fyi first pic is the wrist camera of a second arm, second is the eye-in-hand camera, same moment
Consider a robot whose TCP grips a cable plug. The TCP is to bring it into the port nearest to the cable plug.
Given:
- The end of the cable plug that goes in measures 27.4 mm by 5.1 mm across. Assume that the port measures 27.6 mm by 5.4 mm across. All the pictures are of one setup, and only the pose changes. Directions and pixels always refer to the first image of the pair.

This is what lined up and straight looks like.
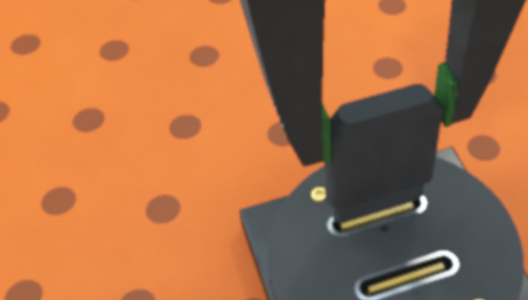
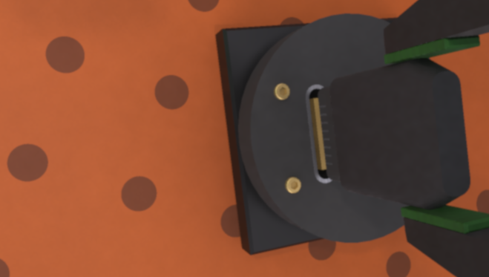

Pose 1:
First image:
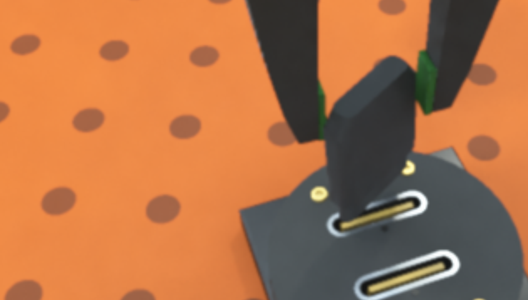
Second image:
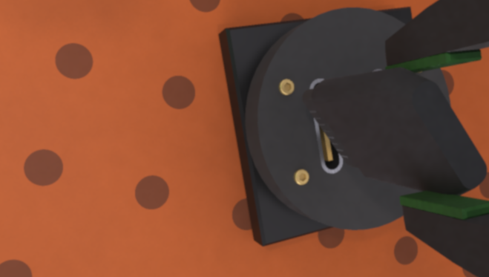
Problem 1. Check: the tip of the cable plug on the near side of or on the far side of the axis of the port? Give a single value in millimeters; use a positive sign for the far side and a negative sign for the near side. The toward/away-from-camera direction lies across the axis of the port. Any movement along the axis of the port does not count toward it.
2.7
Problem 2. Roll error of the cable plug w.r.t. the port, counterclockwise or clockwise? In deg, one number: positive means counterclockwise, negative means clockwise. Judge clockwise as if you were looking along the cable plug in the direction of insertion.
29
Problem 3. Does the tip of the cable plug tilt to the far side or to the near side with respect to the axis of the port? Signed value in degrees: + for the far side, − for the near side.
0
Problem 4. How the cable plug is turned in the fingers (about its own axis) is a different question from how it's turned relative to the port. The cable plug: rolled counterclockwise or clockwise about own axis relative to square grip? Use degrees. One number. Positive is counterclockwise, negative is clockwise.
31

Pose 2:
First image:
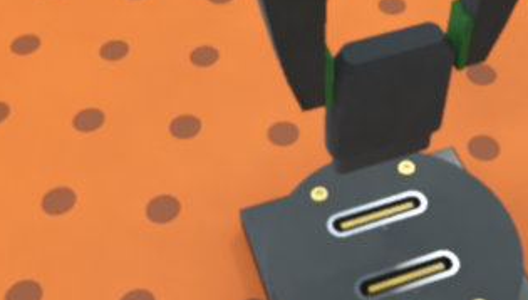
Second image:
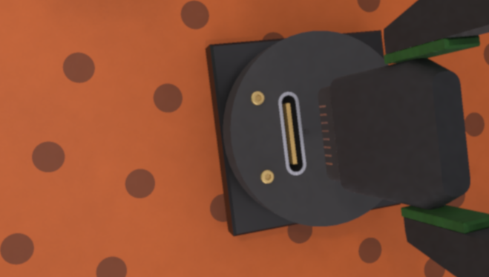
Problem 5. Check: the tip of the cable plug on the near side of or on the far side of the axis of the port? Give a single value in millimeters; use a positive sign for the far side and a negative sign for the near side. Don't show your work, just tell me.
0.1
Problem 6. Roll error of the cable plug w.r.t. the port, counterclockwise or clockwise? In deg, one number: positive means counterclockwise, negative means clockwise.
0
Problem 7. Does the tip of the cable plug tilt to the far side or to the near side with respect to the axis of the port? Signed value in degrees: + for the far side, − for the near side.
3
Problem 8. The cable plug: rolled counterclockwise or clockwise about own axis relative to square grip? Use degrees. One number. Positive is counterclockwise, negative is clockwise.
0

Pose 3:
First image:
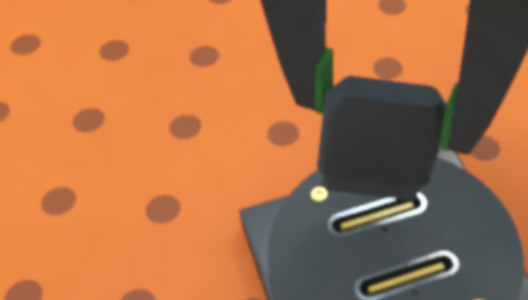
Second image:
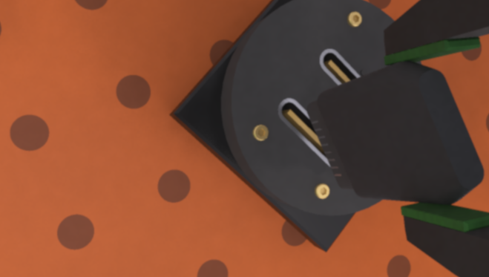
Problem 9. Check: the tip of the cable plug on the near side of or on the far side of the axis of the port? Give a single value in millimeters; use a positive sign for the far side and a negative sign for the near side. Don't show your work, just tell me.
1.6
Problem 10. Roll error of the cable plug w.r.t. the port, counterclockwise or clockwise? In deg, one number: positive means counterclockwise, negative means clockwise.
-25
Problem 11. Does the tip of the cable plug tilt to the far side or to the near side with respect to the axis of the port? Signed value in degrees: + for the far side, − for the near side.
3
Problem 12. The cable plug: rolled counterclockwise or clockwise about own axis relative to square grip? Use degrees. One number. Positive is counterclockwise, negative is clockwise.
16

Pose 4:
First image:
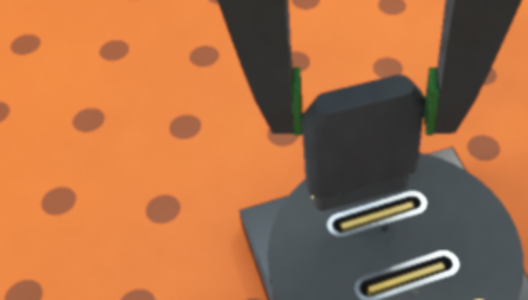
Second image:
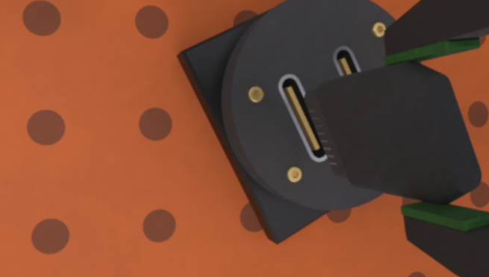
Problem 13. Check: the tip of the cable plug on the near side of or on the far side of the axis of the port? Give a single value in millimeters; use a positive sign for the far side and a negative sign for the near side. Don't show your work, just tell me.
-0.8
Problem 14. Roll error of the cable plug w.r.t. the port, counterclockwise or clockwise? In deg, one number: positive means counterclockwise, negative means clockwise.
-3
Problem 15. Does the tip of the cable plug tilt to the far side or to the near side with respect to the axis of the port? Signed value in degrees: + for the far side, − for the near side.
2
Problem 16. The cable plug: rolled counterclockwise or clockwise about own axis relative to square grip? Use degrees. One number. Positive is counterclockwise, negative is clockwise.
17
